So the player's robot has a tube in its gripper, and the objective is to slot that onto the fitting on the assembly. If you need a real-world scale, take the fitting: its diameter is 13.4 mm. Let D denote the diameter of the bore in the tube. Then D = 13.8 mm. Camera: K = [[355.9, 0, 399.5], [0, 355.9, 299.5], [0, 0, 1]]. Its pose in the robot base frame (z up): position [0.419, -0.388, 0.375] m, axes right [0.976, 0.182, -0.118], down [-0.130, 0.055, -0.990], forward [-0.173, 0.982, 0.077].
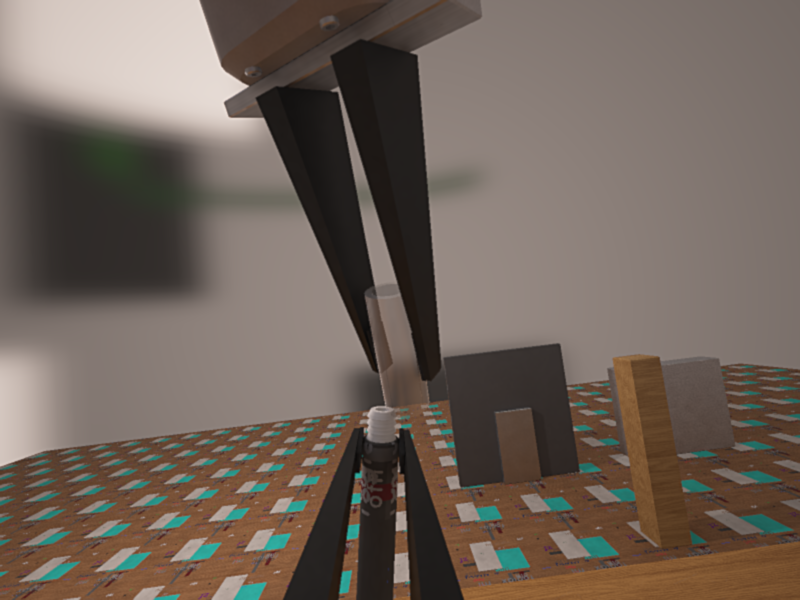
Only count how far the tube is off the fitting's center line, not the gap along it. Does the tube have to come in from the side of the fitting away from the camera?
No
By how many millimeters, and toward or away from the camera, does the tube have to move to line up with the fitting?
6 mm away from the camera.
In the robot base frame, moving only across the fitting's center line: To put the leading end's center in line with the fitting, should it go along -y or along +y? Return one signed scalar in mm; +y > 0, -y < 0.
3
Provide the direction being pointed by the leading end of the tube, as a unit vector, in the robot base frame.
[-0.05, 0.42, -0.91]
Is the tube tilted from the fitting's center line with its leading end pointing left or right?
right
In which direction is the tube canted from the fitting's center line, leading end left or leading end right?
right
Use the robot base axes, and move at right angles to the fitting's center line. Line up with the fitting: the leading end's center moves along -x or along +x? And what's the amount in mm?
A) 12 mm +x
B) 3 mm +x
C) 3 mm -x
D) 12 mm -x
D
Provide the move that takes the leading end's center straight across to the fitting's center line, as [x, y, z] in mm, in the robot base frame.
[-11.8, 3.4, 1.9]
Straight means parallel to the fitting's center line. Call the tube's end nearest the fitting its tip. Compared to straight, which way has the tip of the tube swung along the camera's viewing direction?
Away from the camera
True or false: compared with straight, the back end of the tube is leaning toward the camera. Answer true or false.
true
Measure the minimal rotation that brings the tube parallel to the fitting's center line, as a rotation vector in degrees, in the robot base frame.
[-25, 6, 4]
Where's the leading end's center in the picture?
(407,403)
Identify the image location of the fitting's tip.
(382,409)
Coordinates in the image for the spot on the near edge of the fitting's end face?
(381,412)
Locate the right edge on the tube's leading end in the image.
(429,401)
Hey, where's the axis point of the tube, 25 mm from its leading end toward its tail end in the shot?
(399,354)
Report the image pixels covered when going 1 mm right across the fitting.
2.2
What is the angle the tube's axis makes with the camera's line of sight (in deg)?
53
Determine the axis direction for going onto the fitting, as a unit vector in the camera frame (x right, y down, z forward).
[-0.04, 1.00, -0.05]
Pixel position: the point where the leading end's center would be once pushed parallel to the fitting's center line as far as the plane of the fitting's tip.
(407,413)
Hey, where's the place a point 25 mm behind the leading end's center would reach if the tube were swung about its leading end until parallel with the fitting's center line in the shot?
(409,346)
